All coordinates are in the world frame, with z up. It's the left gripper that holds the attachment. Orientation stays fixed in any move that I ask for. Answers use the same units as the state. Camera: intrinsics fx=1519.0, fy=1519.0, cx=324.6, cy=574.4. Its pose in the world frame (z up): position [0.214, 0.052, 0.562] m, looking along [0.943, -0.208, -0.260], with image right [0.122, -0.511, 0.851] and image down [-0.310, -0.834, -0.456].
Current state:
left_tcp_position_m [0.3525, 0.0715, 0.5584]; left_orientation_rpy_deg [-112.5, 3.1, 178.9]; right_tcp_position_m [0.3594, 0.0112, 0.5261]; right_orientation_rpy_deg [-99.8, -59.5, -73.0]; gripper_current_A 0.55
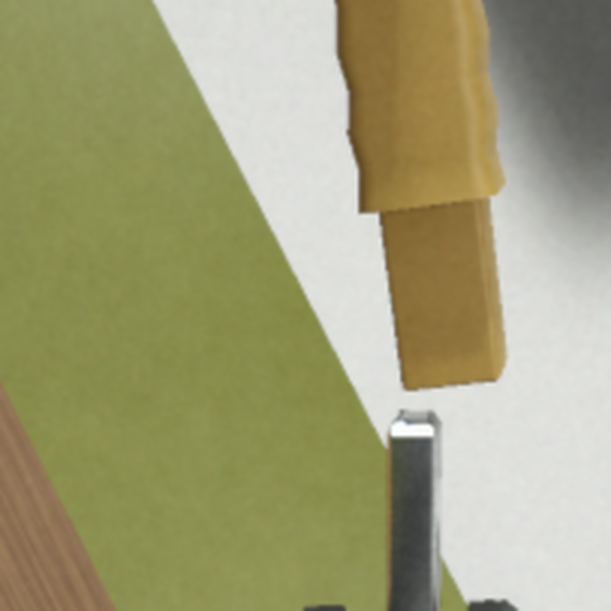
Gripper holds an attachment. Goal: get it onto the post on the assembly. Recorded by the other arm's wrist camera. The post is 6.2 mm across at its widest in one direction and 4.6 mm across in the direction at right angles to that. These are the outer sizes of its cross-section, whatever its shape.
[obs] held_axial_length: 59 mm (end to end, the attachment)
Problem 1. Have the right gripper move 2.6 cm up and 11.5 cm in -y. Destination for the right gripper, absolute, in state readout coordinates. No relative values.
[0.3594, -0.1038, 0.5521]
